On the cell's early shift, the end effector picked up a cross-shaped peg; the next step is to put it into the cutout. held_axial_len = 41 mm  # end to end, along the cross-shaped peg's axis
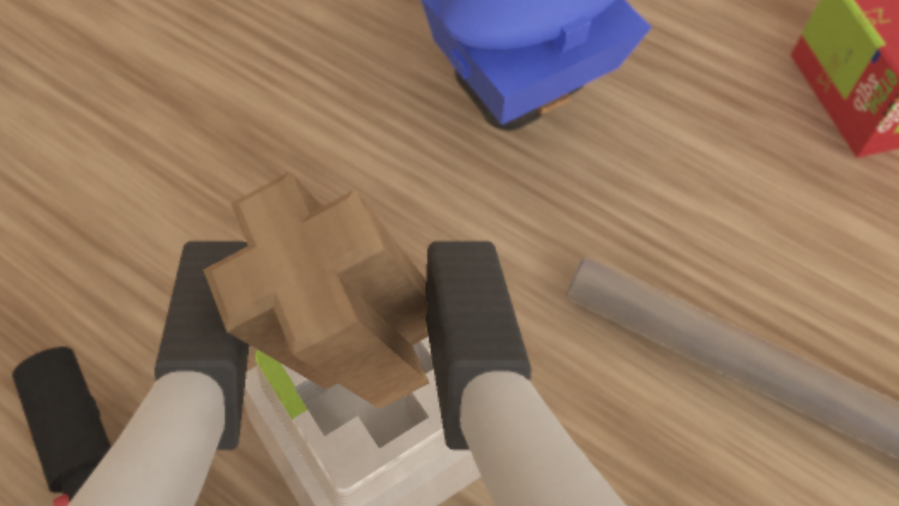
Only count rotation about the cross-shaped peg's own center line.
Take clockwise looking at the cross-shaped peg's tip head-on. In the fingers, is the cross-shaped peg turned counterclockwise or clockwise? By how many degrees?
clockwise, 23°
